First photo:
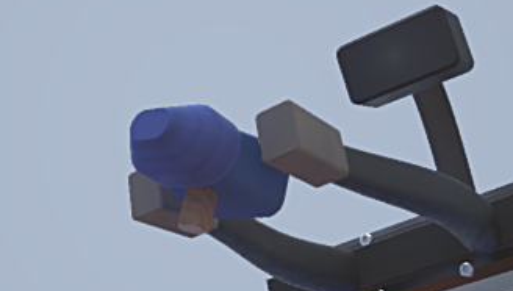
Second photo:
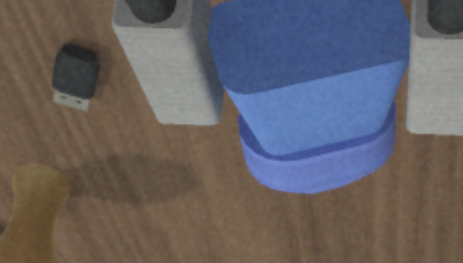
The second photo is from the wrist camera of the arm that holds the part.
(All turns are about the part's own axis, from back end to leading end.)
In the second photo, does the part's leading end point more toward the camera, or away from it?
away

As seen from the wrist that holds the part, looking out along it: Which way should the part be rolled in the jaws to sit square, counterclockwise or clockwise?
clockwise

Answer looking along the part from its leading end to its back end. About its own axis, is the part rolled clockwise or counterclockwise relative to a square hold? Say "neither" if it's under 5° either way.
clockwise

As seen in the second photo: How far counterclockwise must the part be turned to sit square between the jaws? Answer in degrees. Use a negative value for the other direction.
-19

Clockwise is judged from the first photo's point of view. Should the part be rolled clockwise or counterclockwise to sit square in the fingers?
counterclockwise
